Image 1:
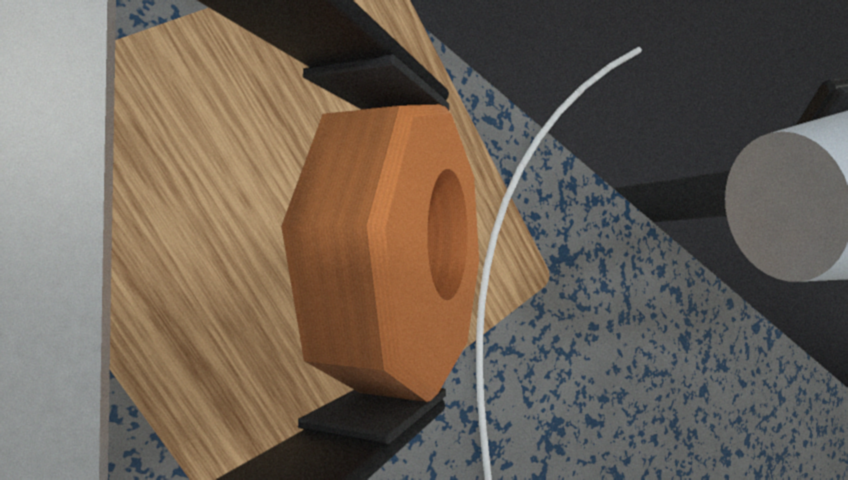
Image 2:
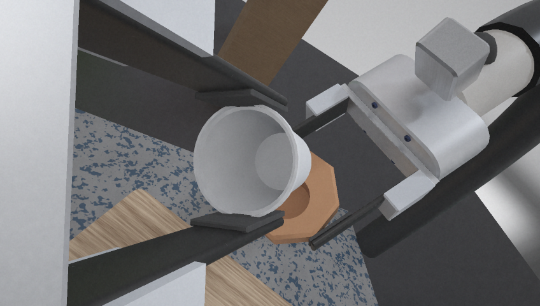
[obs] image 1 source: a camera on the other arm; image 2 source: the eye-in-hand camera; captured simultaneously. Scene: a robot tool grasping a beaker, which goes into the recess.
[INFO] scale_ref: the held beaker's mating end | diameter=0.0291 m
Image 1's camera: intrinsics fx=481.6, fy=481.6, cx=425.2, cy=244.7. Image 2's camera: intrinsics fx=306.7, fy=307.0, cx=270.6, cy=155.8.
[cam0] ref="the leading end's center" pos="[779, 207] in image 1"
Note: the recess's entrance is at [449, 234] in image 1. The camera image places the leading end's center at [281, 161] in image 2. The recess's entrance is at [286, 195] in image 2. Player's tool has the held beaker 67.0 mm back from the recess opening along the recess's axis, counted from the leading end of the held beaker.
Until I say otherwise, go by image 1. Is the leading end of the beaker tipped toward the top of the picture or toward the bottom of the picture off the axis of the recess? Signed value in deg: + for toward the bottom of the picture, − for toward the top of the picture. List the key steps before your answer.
Leading end at [779, 207]
10 mm back along its center line: [826, 199]
If it were straight, that would be at [843, 206]
The difference has a component of 7.9 px toward the top of the picture
At about 5.24 px/mm, that's 7.9 / 5.24 = 1.5 mm
Its tail end leans asin(1.5 / 10) = 9° that way, so its leading end points toward the bottom of the picture
=> 9
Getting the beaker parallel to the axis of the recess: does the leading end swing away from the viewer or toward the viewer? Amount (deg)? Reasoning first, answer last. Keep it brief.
If it were straight, the beaker would be seen about 106° from end-on
It's seen about 131° from end-on
Its tail end leans 131 - 106 = 25° away from the viewer, so its leading end points toward the viewer
=> Away, 25°
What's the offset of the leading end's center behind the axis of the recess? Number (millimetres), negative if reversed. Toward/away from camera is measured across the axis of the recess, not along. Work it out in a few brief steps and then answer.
Image 1: leading end at [779, 207], recess at [449, 234]
Image 2: leading end at [281, 161], recess at [286, 195]
Let g be the gap along the axis, d the offset away from image 1's camera, and s the offset downward in image 1
s ≈ -5.5 mm
In image 1 it looks 63.9 mm out along the axis: 0.95 g + 0.3 d + 0.01 s = 63.9
In image 2 it looks 1.8 mm across the axis (right is positive): -0.92 d - 0.38 s = 1.8
Solving: g = 67.2 mm, d = 0.3 mm
=> 0.3
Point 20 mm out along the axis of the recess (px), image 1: [533, 235]
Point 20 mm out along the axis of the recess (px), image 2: [283, 185]
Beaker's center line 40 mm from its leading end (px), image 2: [243, 160]
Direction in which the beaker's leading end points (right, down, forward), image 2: [0.38, 0.03, 0.93]
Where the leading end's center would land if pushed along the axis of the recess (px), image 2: [290, 202]
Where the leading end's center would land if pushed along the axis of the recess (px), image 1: [450, 212]
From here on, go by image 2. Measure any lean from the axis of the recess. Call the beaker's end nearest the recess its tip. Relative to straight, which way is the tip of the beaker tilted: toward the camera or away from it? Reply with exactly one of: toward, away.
away
